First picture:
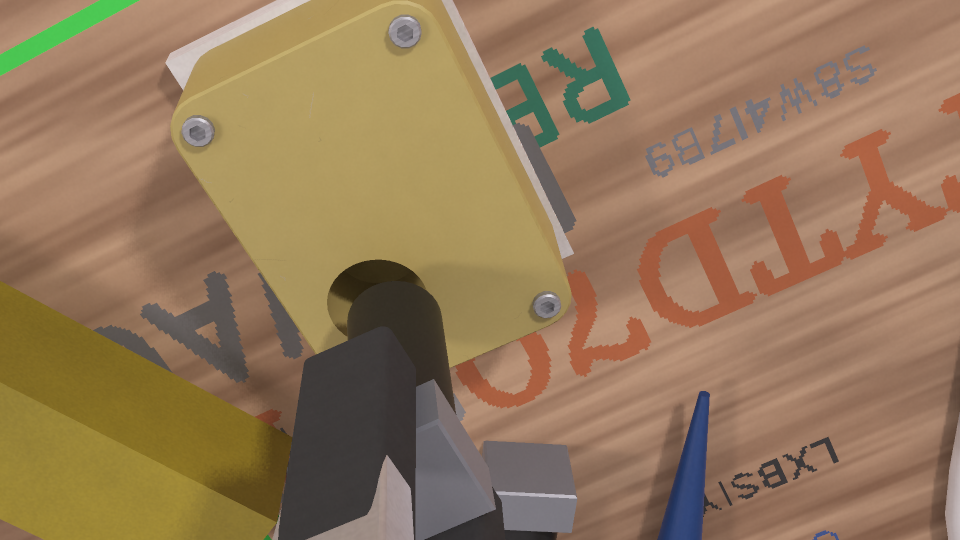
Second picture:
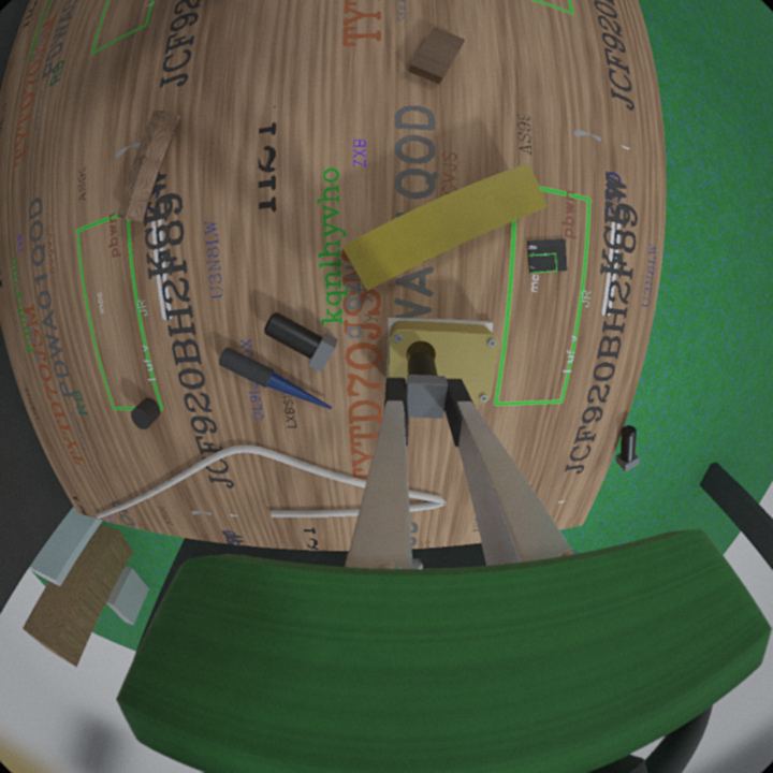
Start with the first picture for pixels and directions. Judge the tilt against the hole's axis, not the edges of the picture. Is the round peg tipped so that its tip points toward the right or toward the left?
Its tip points toward the left.
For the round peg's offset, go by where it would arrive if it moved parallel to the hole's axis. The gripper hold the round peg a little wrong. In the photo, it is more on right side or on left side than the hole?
Right side
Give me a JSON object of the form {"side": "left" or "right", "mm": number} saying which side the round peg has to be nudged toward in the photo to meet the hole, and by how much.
{"side": "left", "mm": 3.0}
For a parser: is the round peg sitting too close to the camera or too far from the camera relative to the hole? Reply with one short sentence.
It is too close to the camera.
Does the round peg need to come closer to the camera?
No.
